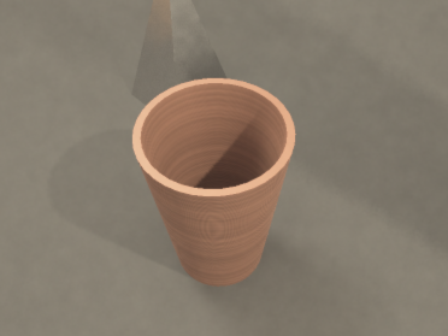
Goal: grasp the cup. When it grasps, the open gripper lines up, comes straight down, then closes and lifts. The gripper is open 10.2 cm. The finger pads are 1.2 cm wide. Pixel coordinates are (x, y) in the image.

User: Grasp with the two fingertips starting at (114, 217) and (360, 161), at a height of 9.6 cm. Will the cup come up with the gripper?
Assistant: No.
